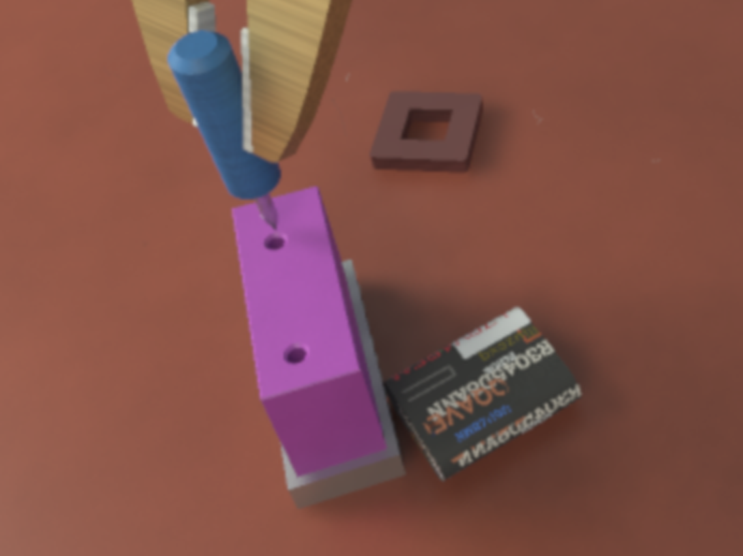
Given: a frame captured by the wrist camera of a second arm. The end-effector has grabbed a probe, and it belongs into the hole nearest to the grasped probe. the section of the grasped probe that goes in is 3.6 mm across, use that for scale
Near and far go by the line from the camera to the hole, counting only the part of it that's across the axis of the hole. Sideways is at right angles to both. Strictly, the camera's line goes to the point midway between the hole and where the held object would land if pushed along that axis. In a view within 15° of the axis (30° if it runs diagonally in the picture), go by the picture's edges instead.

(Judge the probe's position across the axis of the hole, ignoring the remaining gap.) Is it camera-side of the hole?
No.
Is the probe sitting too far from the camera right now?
Yes
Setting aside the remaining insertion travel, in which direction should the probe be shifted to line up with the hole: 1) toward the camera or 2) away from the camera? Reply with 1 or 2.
1
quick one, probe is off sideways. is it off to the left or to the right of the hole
to the right
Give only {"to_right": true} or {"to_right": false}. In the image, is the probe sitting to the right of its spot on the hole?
{"to_right": true}
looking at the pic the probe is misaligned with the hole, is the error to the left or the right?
to the right
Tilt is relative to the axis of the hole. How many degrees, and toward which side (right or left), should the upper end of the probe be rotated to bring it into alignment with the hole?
1.9° to the right
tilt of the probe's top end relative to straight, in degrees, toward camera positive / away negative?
+3.7°
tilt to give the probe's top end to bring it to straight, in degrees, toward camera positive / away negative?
-3.7°
